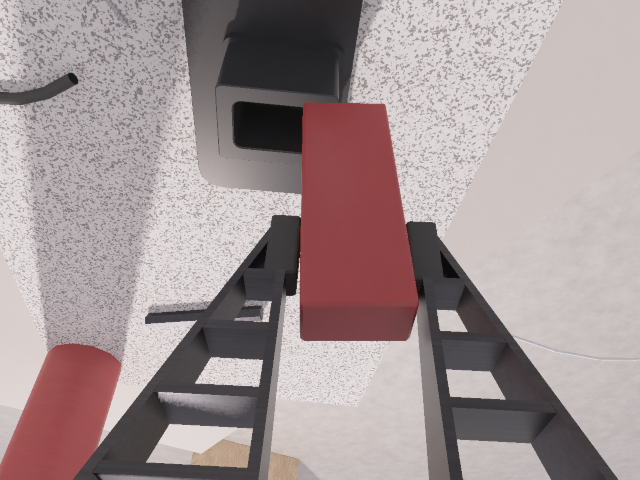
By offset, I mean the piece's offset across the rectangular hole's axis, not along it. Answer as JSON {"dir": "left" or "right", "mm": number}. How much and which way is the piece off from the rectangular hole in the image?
{"dir": "right", "mm": 22}
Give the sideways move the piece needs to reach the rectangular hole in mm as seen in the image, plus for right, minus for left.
-22 mm
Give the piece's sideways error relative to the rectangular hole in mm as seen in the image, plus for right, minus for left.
+22 mm
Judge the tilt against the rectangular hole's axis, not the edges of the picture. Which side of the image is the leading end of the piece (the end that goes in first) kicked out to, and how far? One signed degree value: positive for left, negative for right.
2°
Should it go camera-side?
No.
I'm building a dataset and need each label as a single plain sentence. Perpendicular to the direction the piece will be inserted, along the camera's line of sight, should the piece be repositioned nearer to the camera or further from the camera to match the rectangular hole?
It should be repositioned further from the camera.
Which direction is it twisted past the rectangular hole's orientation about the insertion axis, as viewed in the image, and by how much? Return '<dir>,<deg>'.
counterclockwise,4
